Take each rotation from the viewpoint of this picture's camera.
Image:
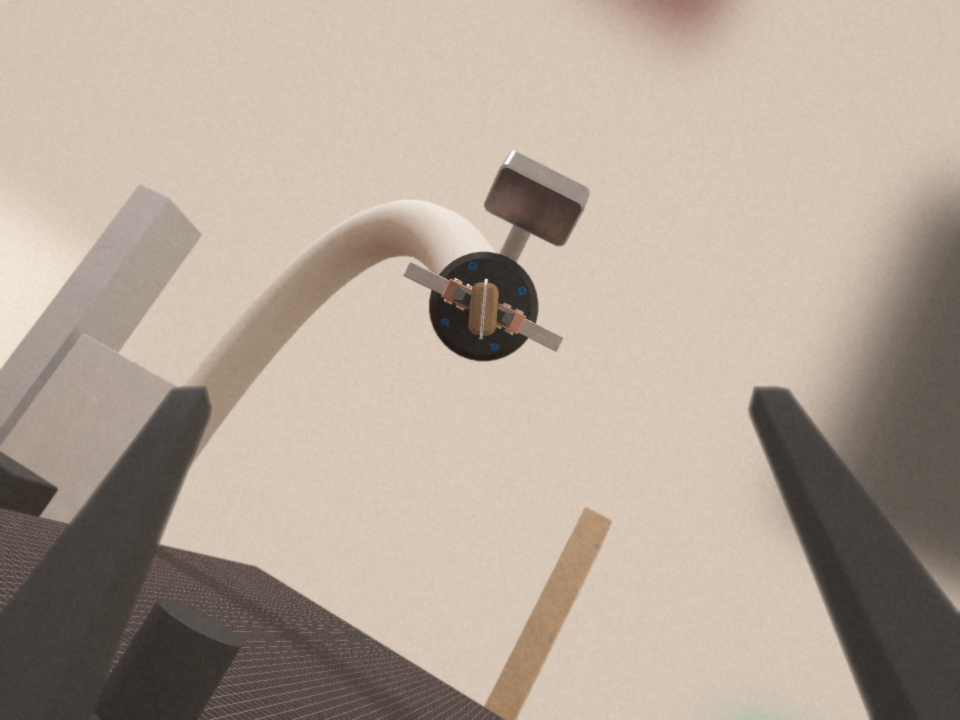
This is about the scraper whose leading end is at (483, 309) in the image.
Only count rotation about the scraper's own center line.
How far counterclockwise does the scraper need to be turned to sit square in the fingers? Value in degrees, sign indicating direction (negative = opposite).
-21

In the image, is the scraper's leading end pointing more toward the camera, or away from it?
Toward

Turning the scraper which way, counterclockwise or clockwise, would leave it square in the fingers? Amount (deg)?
21° clockwise
